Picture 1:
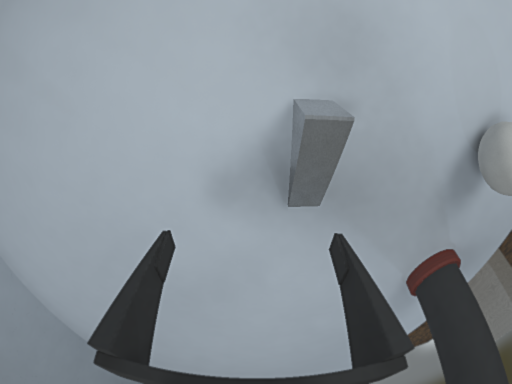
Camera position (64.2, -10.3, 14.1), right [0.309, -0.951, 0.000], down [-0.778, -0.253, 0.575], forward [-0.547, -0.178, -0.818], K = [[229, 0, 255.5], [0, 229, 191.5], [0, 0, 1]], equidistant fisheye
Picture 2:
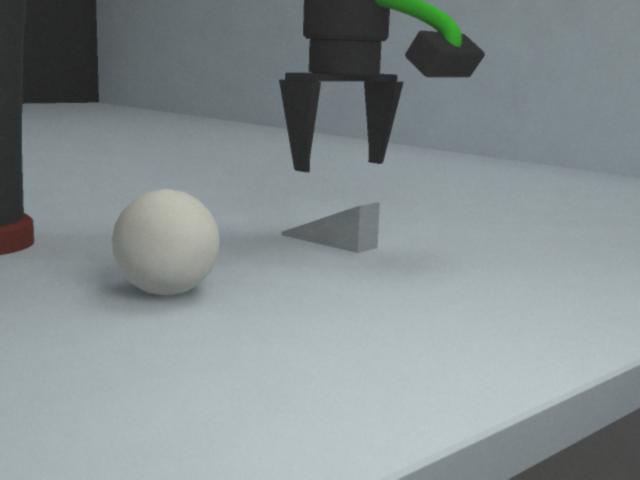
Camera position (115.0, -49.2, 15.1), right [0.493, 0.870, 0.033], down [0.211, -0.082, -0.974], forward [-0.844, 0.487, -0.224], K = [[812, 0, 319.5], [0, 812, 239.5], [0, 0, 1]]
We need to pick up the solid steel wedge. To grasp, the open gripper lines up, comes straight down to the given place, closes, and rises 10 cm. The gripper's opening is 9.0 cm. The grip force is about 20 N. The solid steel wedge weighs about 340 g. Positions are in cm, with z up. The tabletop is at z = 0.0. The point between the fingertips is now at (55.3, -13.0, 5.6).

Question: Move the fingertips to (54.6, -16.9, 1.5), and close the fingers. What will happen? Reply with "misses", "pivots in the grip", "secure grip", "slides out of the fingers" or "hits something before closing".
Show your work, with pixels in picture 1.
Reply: Open fingertips: (239, 217) and (355, 217)
Their height above the table: 1.5 cm
Way in: clear.
Between the pads: nothing. They close 0.9 cm short of it.
Answer: misses

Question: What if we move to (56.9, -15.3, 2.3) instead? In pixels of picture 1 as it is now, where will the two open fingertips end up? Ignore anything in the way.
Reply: (225, 193) and (358, 195)

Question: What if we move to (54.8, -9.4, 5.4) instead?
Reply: (120, 225) and (270, 231)

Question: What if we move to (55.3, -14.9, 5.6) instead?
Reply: (205, 246) and (356, 246)

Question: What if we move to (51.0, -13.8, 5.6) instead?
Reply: (181, 279) and (309, 282)
